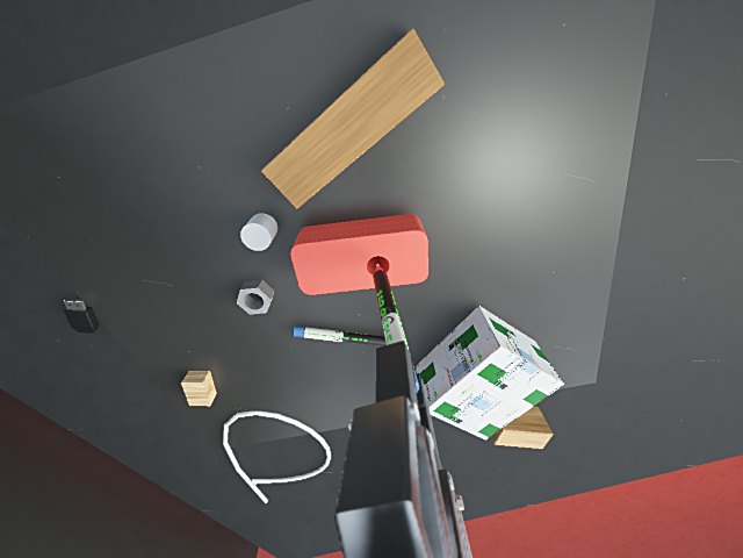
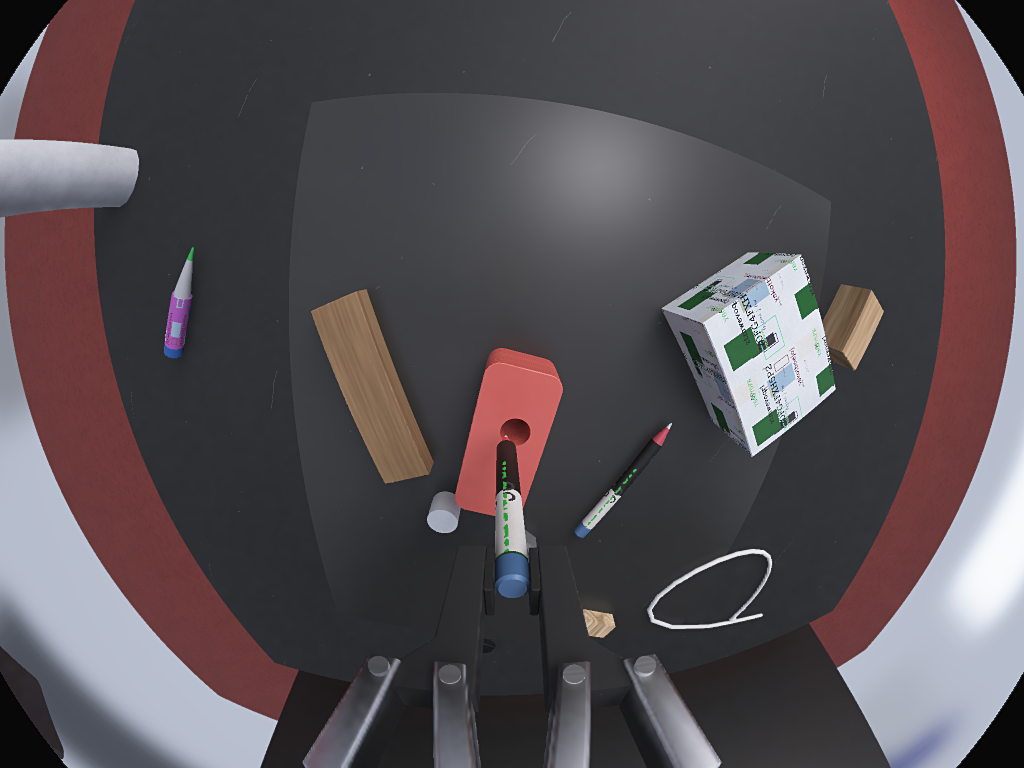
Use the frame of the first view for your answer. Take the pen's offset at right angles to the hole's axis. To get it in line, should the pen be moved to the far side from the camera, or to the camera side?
To the far side from the camera, 5 mm.
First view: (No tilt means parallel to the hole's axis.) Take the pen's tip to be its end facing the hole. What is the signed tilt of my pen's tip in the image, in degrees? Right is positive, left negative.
-5°
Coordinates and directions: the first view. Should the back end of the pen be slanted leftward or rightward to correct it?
It should be slanted leftward.
